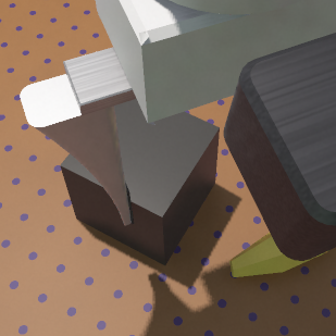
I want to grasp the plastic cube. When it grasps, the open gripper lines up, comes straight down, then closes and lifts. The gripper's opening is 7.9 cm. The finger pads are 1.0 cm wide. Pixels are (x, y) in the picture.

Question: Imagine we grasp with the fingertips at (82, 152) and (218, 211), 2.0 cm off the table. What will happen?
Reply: It's held firmly, and lifts cleanly.
